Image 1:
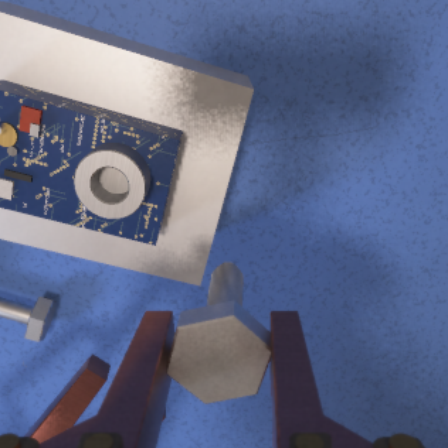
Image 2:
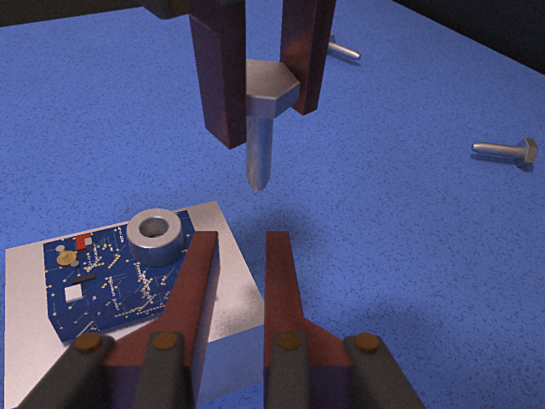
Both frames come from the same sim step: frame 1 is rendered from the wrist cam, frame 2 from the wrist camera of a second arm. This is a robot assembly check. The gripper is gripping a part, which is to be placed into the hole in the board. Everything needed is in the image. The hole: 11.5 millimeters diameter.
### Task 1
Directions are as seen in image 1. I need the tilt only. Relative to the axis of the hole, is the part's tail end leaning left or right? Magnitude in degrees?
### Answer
2° left
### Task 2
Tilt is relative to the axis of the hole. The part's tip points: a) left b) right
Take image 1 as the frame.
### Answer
b
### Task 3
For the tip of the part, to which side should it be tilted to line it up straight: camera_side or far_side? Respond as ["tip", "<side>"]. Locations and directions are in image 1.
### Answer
["tip", "far_side"]
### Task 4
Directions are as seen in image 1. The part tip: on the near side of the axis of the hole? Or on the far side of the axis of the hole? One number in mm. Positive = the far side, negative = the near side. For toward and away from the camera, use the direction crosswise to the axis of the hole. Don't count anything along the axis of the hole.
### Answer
8.3
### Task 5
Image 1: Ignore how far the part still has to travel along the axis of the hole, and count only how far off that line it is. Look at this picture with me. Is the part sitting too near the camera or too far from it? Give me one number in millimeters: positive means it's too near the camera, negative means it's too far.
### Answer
-8.3 mm
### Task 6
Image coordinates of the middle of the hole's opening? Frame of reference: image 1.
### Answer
[109, 185]
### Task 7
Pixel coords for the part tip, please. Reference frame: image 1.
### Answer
[228, 270]
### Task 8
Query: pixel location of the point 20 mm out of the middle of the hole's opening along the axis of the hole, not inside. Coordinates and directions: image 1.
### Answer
[95, 204]
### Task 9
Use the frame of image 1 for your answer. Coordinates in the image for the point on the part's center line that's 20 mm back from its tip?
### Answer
[224, 302]
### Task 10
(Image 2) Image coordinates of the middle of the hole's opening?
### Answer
[154, 226]
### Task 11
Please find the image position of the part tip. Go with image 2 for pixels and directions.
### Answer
[257, 185]
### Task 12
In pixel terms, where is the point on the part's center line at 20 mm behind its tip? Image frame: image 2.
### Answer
[258, 146]
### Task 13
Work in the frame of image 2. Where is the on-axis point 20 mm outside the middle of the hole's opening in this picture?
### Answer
[147, 190]
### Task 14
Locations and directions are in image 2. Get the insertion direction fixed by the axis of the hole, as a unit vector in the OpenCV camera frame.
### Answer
[-0.06, 0.71, 0.70]
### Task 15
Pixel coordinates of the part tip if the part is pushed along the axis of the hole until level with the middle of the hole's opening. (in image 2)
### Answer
[256, 220]
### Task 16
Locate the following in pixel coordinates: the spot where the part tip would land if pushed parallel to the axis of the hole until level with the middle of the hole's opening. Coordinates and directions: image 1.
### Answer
[227, 246]
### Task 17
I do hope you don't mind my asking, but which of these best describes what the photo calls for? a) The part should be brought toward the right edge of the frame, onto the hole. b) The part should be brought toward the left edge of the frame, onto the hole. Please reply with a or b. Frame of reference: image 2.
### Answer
b
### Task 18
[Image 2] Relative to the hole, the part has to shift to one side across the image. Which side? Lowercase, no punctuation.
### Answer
left
